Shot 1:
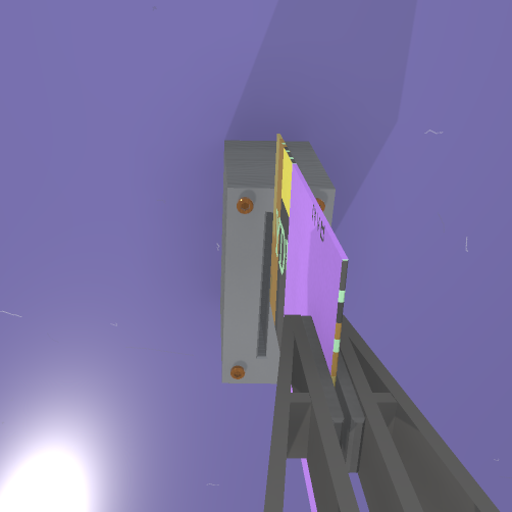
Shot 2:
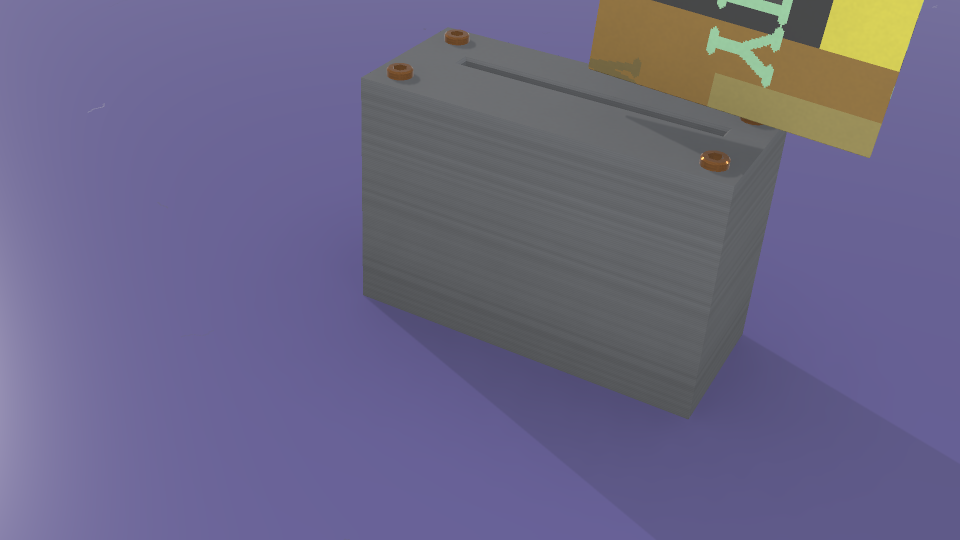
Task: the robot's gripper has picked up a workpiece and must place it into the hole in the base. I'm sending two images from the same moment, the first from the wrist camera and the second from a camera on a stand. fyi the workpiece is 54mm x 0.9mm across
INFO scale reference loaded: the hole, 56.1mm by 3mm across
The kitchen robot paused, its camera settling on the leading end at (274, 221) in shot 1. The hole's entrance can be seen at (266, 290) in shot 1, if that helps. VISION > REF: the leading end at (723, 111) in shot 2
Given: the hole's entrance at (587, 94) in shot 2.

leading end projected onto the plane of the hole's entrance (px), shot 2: (719, 131)
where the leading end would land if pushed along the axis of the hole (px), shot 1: (273, 215)
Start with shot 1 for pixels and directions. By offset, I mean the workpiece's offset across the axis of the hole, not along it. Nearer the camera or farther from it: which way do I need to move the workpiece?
Farther from it.
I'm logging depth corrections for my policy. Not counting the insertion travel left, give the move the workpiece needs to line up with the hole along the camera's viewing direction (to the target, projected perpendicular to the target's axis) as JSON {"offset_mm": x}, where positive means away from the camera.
{"offset_mm": 26}
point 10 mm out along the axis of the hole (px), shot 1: (269, 306)
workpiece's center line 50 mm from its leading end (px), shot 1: (298, 301)
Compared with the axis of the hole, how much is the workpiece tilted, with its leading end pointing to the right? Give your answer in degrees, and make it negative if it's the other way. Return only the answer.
-1
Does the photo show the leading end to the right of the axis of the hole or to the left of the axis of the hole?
right
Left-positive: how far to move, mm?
7 mm
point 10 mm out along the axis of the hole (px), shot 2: (592, 45)
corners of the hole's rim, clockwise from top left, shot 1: (266, 213), (276, 213), (266, 357), (257, 357)
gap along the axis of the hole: 4 mm
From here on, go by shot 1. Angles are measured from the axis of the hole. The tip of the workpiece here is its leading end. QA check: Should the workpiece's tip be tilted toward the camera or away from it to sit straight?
The tip should be tilted 3° toward the camera.
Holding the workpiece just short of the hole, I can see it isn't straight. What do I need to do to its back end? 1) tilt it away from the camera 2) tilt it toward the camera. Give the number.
1
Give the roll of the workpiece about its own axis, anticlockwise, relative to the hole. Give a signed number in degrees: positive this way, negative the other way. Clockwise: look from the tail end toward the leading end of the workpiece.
+1
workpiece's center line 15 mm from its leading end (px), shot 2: (742, 34)
